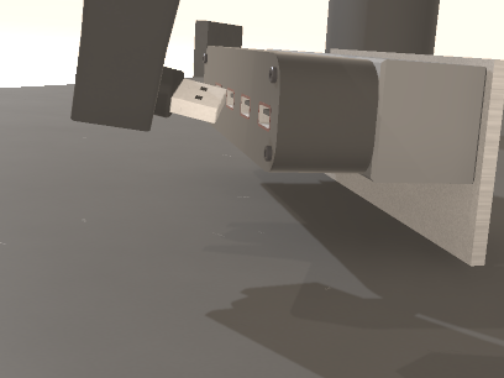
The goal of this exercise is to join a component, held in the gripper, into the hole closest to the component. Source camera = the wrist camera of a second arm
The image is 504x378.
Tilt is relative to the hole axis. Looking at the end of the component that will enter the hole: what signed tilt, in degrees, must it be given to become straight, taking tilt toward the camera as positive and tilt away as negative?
-17°
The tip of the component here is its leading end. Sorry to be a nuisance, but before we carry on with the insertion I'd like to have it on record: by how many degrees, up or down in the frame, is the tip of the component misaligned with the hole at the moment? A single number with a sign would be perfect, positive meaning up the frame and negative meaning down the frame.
-12°
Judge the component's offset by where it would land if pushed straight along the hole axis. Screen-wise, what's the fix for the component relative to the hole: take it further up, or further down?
Take it further down on the screen.
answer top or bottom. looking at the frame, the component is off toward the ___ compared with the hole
top
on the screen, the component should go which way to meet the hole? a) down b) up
a
